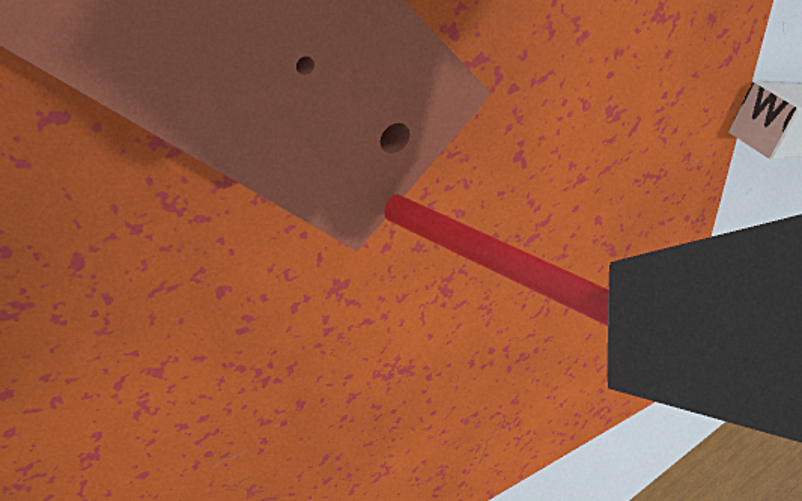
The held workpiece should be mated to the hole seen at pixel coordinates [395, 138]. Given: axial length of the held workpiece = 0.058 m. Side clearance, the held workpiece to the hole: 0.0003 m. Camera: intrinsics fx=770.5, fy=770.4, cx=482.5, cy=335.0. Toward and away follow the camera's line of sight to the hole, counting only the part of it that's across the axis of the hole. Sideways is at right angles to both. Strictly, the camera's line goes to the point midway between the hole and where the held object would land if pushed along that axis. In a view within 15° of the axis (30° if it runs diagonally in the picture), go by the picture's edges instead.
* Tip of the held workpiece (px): (394,208)
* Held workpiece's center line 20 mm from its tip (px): (486,250)
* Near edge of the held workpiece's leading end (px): (387,200)
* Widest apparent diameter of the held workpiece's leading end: 28 px
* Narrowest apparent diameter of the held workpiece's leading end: 19 px
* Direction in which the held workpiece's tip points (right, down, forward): [-0.76, -0.41, 0.50]
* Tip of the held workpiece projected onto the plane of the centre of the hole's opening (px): (387,200)
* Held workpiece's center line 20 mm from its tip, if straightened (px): (457,277)
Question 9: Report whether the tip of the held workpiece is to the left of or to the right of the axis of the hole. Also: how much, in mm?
7.8 mm left
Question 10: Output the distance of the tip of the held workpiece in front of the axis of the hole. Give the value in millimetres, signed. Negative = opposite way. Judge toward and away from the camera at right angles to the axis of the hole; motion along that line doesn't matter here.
-8.5
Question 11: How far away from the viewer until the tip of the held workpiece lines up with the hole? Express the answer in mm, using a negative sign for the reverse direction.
-8.5
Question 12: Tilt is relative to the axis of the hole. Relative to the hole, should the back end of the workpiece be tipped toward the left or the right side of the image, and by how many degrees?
Toward the left side, 17 degrees
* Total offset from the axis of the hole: 11.5 mm
